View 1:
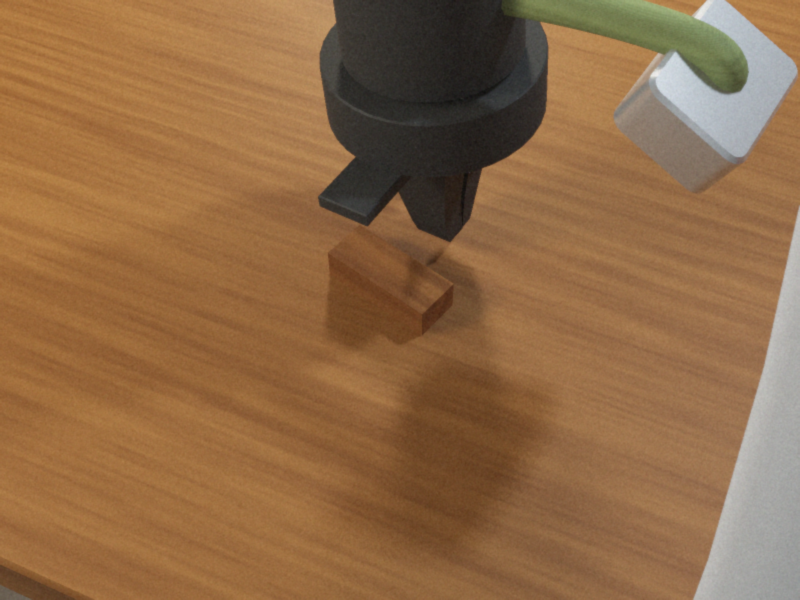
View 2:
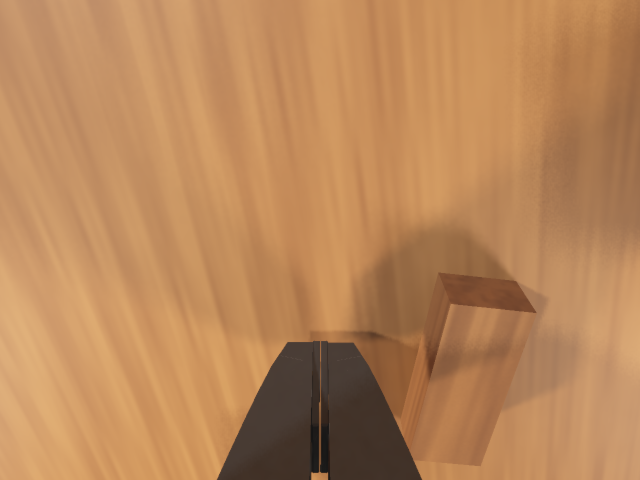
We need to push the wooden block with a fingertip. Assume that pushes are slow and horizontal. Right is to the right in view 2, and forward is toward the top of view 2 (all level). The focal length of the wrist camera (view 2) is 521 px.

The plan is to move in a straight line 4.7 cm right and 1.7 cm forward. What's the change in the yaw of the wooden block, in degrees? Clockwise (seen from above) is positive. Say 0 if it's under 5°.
44

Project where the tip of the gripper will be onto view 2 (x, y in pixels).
[512, 308]

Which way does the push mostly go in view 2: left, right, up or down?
right

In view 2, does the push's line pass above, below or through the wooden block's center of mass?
Above it

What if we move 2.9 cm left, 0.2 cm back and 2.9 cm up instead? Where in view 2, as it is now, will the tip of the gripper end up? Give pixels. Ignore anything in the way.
[183, 461]

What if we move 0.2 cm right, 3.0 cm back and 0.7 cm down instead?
[326, 427]

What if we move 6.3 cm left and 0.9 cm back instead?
[82, 390]

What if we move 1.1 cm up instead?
[320, 394]
